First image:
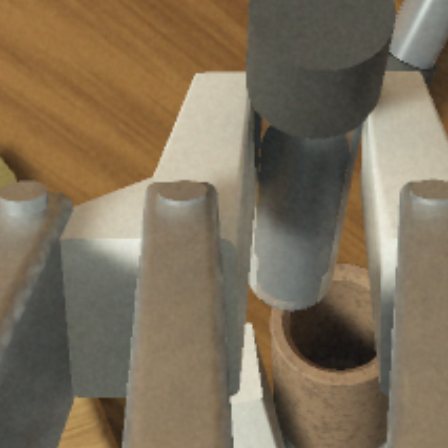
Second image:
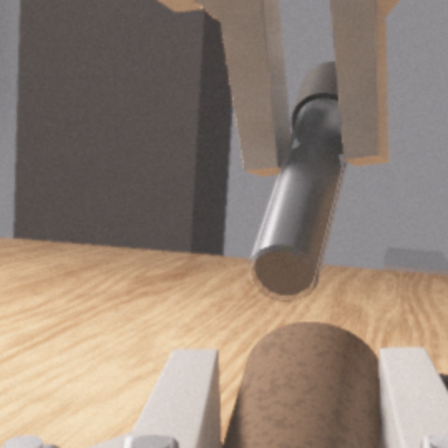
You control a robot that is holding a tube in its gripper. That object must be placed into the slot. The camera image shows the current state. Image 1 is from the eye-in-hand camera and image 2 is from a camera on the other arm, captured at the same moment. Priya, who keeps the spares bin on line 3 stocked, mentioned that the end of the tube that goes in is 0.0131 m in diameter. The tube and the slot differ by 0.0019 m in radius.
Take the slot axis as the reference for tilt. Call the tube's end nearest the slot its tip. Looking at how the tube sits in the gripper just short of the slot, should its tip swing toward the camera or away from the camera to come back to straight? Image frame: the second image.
Its tip should swing 7° toward the camera.

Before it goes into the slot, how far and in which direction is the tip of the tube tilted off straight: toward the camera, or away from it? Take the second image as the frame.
7° away from the camera

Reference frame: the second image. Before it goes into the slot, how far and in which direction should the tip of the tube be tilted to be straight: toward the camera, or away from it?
7° toward the camera

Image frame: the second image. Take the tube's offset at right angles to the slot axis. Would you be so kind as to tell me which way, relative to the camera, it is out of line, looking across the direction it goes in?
Toward the camera

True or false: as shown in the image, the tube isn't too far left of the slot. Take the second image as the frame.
False

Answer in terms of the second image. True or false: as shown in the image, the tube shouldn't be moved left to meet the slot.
True
